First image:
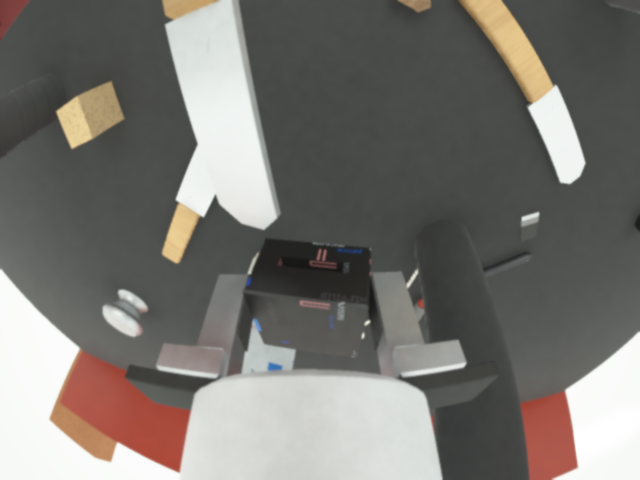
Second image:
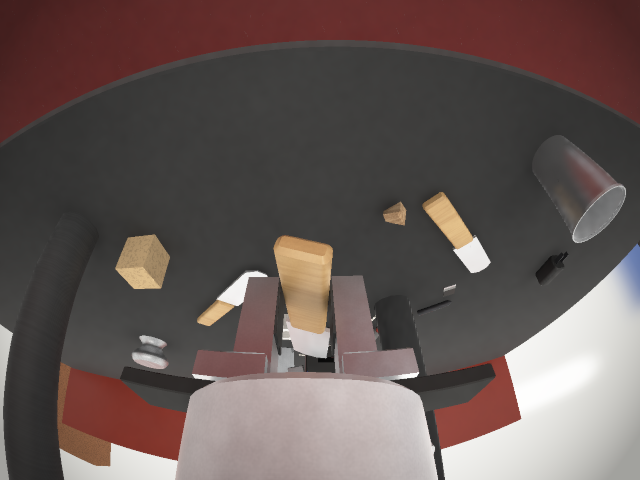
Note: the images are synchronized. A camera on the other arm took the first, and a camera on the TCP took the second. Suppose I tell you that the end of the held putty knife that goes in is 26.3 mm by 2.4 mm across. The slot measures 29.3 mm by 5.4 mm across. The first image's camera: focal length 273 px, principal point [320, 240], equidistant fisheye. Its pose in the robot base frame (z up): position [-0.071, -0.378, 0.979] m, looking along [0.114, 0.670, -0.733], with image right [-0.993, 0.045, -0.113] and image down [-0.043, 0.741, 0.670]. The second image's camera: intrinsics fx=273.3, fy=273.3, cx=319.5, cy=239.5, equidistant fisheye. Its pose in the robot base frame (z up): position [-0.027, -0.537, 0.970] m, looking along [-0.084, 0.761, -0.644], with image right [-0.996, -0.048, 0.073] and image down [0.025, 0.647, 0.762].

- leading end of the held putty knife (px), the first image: [253, 225]
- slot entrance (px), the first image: [313, 264]
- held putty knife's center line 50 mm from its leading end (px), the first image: [214, 92]
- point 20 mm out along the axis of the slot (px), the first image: [311, 226]
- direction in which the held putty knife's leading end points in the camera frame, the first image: [0.09, 0.71, 0.70]
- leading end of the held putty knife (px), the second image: [310, 355]
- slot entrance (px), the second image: [334, 359]
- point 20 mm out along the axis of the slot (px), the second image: [337, 353]
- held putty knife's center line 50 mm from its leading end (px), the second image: [309, 337]
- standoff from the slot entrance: 19.1 mm
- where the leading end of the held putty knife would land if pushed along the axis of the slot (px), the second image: [309, 360]
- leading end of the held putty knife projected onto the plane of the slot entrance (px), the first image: [261, 260]
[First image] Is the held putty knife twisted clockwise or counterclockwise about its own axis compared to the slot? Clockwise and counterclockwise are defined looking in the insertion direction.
clockwise
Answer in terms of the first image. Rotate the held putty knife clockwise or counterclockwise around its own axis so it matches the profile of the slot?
counterclockwise
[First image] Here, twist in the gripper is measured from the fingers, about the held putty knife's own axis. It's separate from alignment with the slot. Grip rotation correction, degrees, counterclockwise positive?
+16°
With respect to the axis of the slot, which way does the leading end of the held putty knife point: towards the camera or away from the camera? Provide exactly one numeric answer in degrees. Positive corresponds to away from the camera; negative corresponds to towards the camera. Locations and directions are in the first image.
1
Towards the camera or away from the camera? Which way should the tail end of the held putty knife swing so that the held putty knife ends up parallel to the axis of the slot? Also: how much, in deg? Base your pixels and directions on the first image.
away, 1°
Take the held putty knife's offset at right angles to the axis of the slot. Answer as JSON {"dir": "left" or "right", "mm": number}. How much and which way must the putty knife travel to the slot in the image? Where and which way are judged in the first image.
{"dir": "right", "mm": 20.9}
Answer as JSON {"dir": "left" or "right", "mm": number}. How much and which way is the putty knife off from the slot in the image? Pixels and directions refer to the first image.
{"dir": "left", "mm": 20.9}
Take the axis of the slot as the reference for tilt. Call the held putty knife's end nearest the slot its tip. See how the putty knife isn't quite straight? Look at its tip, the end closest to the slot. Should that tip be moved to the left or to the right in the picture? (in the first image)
Left
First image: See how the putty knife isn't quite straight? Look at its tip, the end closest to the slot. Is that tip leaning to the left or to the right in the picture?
Right
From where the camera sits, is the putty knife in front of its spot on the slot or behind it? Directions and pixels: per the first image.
behind
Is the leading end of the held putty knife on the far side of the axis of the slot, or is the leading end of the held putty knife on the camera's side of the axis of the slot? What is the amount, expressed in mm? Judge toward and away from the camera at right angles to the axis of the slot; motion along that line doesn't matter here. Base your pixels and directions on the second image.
camera's side, 7.8 mm
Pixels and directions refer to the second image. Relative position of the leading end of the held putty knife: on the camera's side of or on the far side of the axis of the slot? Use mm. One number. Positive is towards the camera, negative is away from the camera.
7.8
